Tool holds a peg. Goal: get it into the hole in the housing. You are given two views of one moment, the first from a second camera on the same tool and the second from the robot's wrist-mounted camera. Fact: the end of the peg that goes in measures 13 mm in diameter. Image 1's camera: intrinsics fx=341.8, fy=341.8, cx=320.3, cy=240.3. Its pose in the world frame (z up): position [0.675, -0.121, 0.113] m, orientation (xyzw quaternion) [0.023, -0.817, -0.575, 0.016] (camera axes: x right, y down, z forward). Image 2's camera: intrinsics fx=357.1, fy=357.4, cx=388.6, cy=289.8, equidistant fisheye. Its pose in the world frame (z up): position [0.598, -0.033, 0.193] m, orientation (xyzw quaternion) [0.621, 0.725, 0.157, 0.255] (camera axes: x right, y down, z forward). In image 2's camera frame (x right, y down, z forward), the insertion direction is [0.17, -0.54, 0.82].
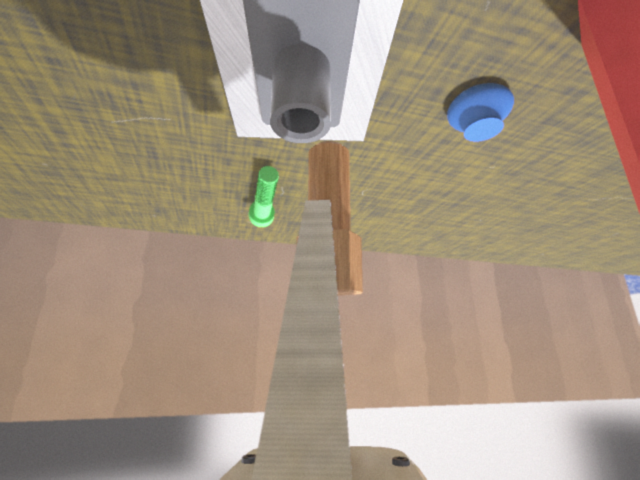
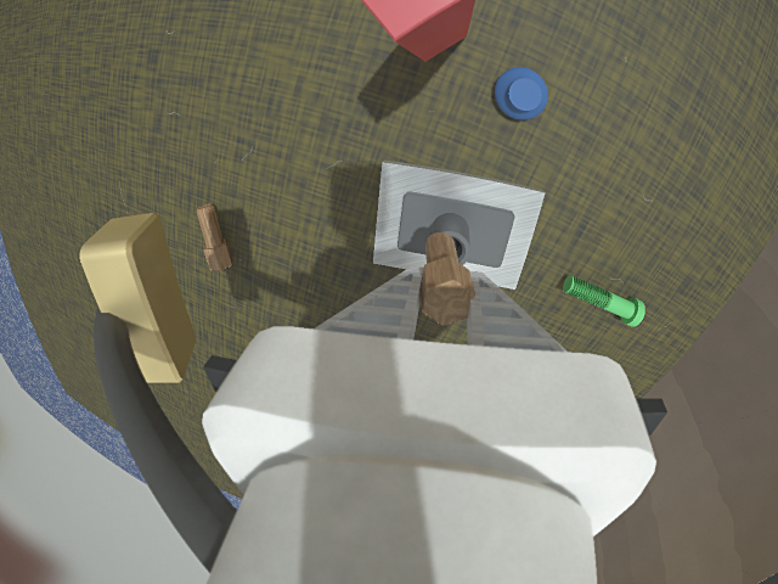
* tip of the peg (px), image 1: (328, 148)
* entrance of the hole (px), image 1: (300, 124)
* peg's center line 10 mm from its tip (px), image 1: (328, 177)
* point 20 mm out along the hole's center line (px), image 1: (299, 175)
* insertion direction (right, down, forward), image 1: [0.00, -0.94, 0.34]
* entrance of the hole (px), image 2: (448, 250)
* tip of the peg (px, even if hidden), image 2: (439, 243)
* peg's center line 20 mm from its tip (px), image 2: (443, 266)
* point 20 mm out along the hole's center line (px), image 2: (447, 271)
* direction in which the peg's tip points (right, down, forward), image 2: [0.06, -0.56, 0.83]
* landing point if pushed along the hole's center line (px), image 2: (441, 231)
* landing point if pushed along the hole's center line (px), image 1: (328, 114)
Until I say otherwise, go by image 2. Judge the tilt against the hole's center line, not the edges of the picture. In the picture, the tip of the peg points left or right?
left
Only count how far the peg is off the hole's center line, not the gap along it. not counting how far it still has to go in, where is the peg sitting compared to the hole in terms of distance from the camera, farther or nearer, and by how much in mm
nearer, 10 mm
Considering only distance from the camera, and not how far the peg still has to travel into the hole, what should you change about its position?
Move it farther from the camera
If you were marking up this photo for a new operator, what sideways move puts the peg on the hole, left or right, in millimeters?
Right, 5 mm
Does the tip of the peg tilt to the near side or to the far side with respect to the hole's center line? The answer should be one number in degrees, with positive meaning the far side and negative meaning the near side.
0
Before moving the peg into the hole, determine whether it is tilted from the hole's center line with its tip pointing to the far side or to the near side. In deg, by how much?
0°
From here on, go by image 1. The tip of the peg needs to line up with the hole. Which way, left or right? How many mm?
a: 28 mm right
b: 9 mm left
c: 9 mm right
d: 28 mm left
b
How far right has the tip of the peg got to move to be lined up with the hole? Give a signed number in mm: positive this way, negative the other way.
-9
